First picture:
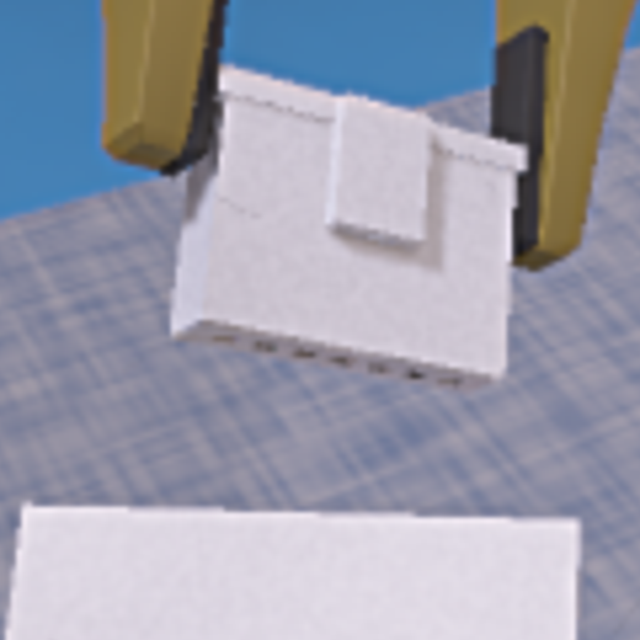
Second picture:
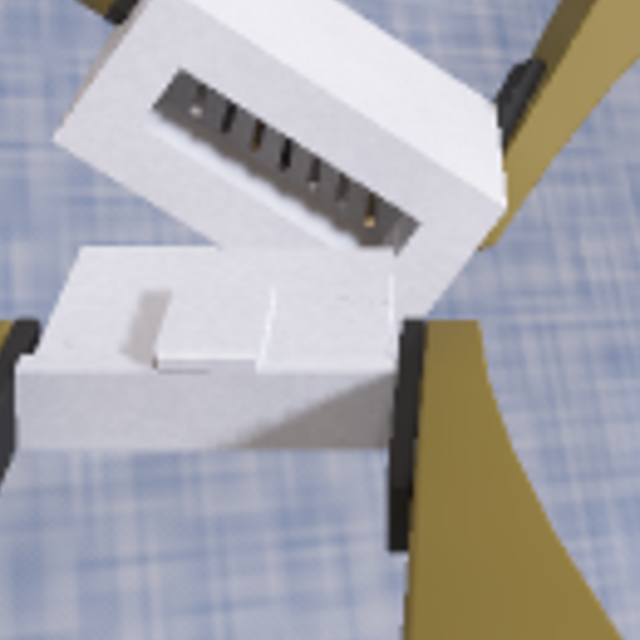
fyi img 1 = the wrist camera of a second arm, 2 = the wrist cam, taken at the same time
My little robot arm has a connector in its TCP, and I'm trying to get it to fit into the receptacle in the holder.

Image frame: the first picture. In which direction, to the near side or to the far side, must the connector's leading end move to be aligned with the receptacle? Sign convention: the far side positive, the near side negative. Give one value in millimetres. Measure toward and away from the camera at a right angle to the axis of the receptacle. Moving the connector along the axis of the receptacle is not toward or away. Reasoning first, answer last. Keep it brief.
The first picture: leading end at (342, 361), receptacle at (319, 532)
The second picture: leading end at (239, 278), receptacle at (282, 174)
Let g be the gap along the axis, d the offset away from the first picture's camera, and s the offset to the right in the first picture
s ≈ 0.6 mm
In the first picture it looks 12.1 mm out along the axis: 0.99 g - 0.14 d = 12.1
In the second picture it looks 8.3 mm out along the axis: 0.4 g + 0.88 d - 0.26 s = 8.3
Solving: g = 12.8 mm, d = 3.8 mm
So: -3.8

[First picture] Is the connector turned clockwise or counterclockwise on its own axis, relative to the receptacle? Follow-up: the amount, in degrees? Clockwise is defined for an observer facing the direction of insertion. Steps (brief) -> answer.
Across its leading end, its midline runs from (184, 331) to (485, 388)
Matched to the receptacle, that would run from (174, 356) to (509, 366)
So it's rolled about 34° counterclockwise
So: 34° counterclockwise

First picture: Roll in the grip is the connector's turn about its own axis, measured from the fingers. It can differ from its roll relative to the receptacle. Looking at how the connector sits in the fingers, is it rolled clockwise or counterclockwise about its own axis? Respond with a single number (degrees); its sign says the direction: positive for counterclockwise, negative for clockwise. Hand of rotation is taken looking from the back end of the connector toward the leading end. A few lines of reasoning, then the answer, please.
Across its leading end, its midline runs from (184, 331) to (485, 388)
Square in the fingers, that would run from (186, 330) to (483, 388)
So it's rolled about 1° clockwise
So: -1
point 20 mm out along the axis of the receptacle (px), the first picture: (341, 248)
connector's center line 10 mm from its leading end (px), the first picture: (352, 229)
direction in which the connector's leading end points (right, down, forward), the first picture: [-0.02, 0.93, -0.36]
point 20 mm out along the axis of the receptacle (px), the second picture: (260, 284)
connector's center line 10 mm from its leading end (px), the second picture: (223, 344)
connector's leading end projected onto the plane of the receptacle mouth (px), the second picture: (255, 209)
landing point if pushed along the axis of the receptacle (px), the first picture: (328, 540)
